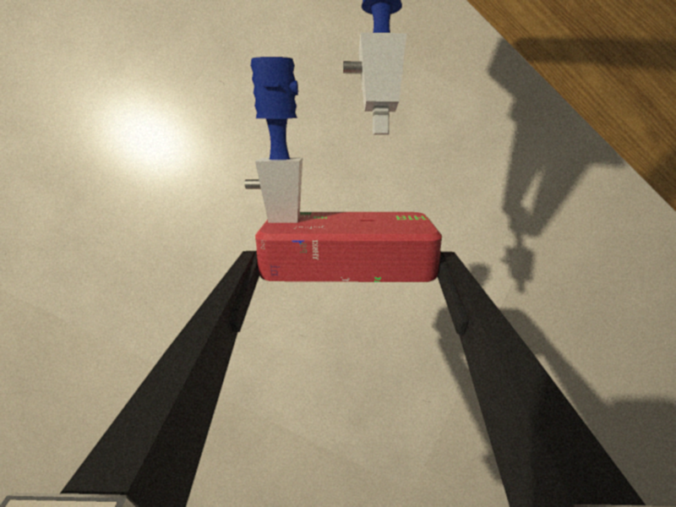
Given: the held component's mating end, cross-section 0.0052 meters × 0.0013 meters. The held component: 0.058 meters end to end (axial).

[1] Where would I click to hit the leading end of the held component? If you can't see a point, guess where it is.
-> x=381, y=133
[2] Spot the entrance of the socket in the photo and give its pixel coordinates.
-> x=367, y=220
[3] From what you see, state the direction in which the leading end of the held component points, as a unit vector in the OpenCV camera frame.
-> [-0.01, 1.00, -0.07]
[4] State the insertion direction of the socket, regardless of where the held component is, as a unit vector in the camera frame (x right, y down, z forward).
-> [0.01, 0.92, 0.39]
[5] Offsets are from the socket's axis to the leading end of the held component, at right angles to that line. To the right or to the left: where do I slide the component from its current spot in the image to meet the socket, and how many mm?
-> To the left, 3.5 mm
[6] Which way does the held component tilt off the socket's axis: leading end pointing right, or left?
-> right
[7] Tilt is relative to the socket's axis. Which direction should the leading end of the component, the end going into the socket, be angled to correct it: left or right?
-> left
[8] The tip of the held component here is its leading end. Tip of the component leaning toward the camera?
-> Yes
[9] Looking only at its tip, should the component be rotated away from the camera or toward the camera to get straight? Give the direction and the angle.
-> Away from the camera, 26°
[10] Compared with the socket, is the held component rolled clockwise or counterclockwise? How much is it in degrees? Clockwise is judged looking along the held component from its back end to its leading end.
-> Can't tell exactly from this view: somewhere between 19 degrees clockwise and 9 degrees counterclockwise. A closer look or another angle would help.
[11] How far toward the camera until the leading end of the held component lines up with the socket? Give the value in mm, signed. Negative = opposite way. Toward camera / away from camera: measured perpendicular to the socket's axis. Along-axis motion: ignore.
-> -1.7
